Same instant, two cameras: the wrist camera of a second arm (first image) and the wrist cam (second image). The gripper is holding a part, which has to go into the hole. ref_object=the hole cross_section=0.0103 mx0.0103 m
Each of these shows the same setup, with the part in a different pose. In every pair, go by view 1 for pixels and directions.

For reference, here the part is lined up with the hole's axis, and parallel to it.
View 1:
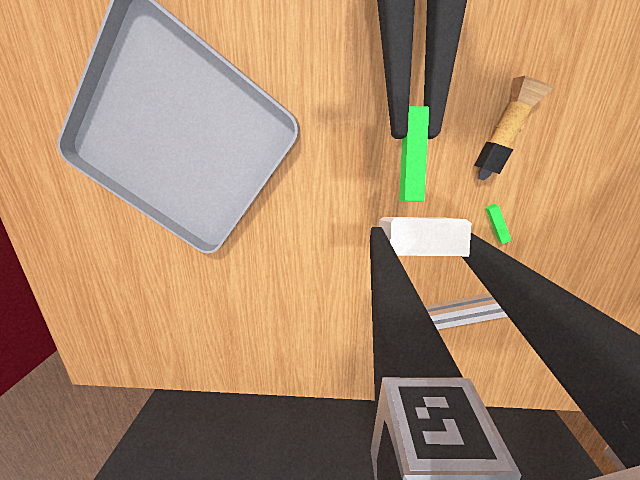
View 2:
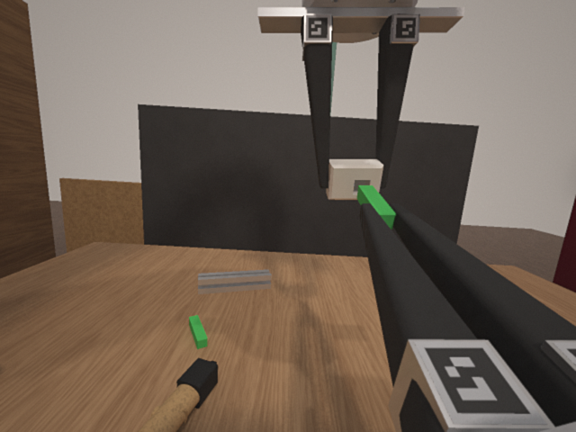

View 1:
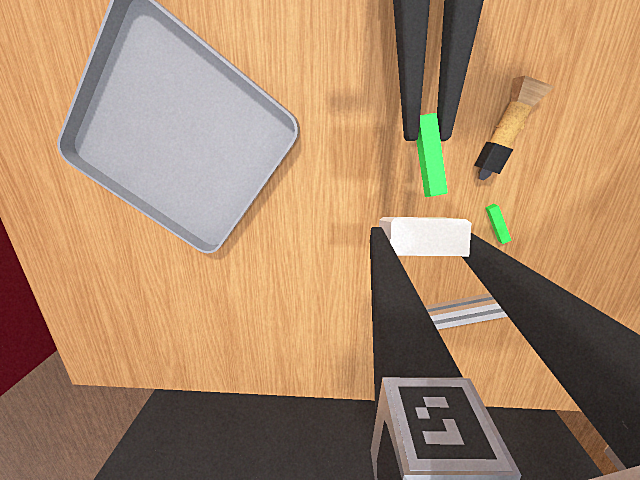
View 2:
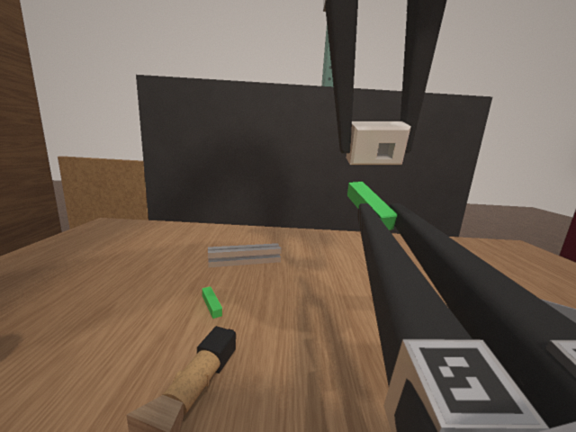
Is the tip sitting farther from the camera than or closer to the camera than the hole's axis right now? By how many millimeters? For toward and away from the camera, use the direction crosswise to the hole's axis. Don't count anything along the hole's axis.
Farther, 26 mm
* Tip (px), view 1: (436, 195)
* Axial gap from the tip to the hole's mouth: 12 mm

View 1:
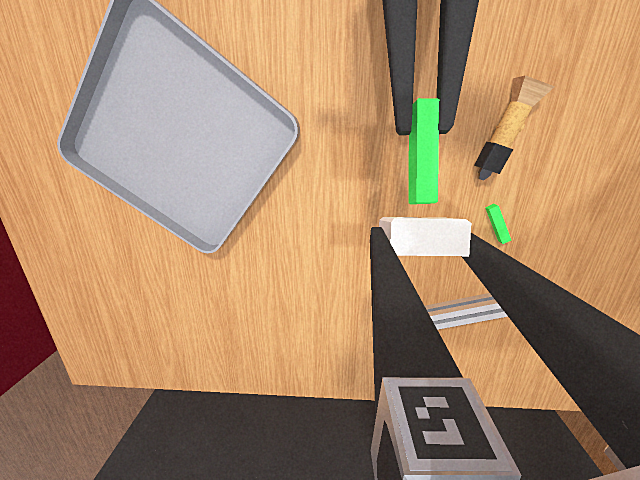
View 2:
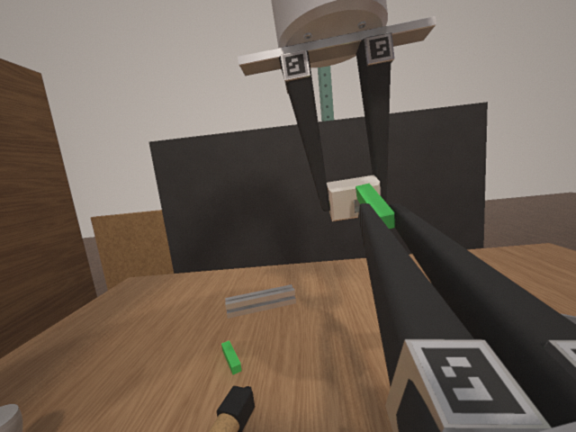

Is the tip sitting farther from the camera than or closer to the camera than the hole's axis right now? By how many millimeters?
Closer, 13 mm

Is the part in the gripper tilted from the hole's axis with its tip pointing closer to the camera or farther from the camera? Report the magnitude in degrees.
Closer, 2 degrees
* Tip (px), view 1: (422, 203)
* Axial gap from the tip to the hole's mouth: 6 mm

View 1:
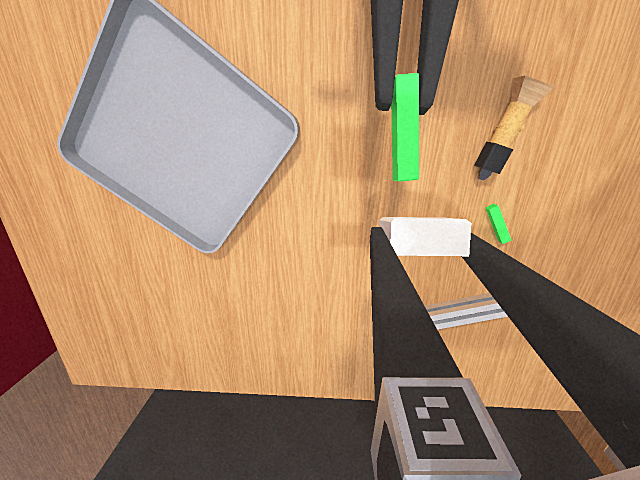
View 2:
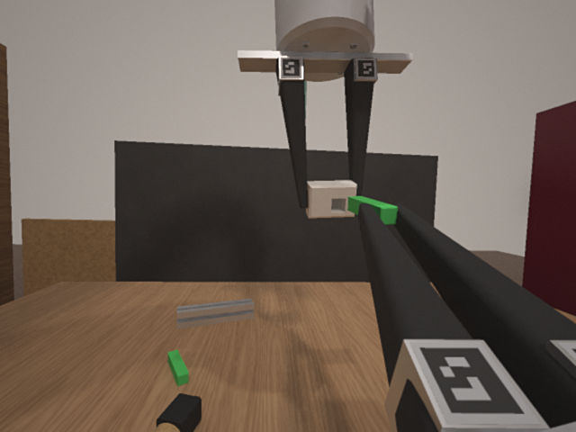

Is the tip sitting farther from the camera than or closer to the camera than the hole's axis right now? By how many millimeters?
Closer, 8 mm

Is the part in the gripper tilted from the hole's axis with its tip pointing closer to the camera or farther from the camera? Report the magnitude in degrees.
Farther, 9 degrees
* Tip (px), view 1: (405, 180)
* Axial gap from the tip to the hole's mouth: 17 mm
